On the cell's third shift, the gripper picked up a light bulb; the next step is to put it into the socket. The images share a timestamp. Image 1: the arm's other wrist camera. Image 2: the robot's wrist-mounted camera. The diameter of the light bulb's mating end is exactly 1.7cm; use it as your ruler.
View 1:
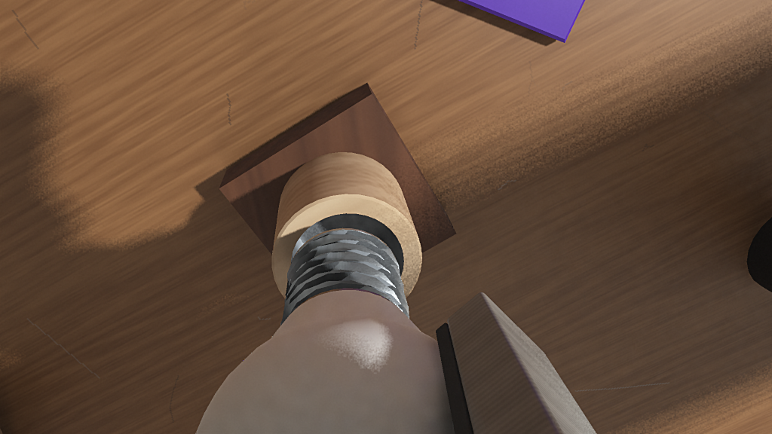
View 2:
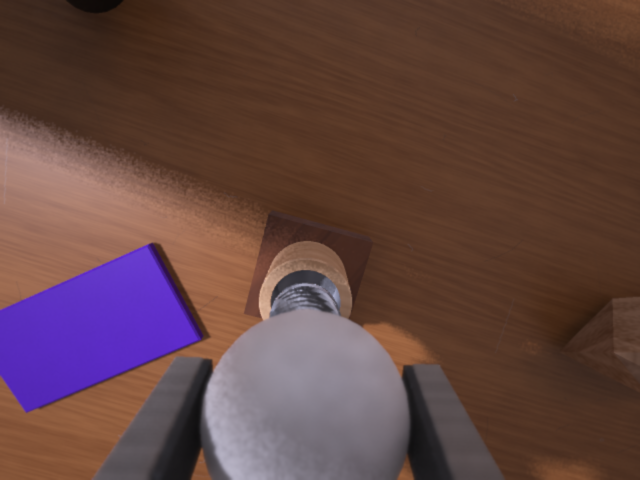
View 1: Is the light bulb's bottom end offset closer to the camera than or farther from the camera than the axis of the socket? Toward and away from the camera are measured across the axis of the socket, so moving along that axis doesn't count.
closer
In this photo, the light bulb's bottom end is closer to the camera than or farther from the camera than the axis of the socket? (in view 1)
closer
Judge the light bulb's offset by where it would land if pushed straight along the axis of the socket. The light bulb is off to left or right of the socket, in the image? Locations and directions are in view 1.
Left
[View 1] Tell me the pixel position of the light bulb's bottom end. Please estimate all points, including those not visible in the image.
[344, 275]
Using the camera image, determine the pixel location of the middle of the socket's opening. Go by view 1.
[348, 264]
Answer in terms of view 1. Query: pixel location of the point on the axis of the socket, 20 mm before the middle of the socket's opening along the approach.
[356, 342]
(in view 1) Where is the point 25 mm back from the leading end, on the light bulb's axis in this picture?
[348, 394]
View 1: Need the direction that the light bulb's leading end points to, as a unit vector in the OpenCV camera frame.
[-0.07, -0.44, 0.89]
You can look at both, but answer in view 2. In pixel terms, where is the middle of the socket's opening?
[305, 303]
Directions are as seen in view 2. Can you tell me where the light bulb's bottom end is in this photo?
[305, 314]
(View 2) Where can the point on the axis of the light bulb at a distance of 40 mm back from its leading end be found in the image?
[306, 433]
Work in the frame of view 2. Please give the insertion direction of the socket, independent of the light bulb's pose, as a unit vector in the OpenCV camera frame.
[-0.01, -0.21, 0.98]
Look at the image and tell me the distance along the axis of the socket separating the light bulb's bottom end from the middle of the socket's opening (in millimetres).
4.4 mm
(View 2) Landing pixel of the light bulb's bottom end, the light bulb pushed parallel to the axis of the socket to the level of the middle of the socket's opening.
[305, 307]
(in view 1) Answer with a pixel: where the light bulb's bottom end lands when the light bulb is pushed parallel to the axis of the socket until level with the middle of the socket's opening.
[343, 260]
